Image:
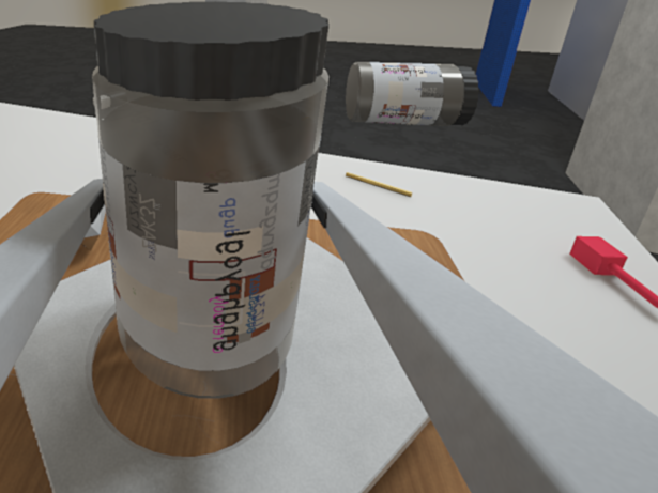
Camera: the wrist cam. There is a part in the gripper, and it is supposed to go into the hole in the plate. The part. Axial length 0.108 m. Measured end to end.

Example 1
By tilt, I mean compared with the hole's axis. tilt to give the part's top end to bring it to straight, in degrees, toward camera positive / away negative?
-2°

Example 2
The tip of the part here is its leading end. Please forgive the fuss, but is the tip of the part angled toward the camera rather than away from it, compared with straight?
No

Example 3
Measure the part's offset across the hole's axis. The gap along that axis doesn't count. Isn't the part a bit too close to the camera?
No

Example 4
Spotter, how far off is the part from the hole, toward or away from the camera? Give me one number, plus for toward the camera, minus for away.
-4 mm

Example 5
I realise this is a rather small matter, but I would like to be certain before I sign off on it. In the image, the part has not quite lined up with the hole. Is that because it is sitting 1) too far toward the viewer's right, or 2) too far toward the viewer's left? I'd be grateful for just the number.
1
